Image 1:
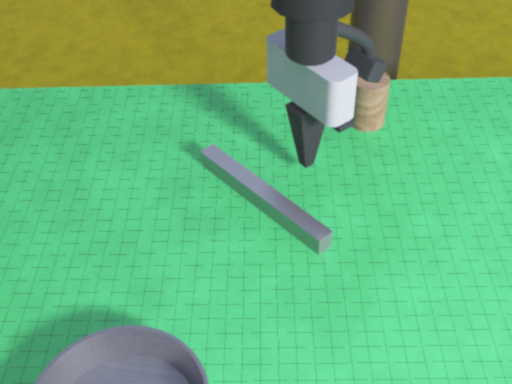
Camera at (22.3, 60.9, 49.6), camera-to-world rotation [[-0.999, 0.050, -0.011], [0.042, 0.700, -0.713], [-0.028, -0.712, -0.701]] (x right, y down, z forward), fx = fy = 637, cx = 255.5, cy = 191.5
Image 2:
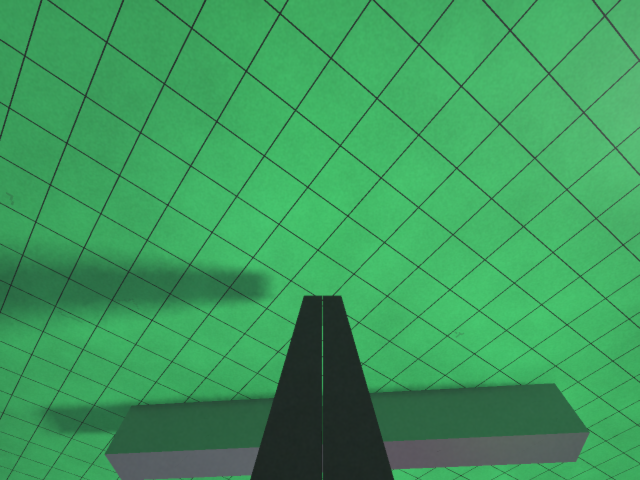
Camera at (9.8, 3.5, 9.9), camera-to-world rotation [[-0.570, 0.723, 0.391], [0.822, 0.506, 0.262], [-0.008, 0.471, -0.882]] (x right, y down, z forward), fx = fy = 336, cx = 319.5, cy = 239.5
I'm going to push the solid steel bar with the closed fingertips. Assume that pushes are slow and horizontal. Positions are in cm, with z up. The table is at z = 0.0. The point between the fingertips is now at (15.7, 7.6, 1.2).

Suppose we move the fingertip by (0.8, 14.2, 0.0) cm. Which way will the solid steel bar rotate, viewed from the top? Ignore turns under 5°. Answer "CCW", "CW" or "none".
CW
